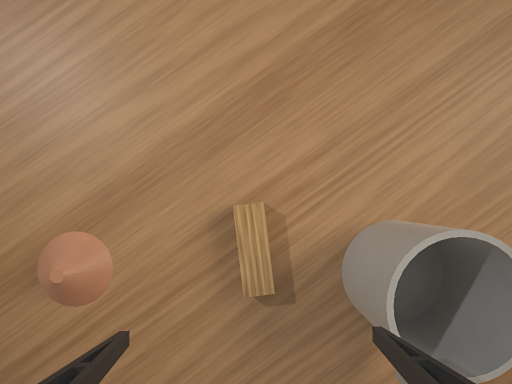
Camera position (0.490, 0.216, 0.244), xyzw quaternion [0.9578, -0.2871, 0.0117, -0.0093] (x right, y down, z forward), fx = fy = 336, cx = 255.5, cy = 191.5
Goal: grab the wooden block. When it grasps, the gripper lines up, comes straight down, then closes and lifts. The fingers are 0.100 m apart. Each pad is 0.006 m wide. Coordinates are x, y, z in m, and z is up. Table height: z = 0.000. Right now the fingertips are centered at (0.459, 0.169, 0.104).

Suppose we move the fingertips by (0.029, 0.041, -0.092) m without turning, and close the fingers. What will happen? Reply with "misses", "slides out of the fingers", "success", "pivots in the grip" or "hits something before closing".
success
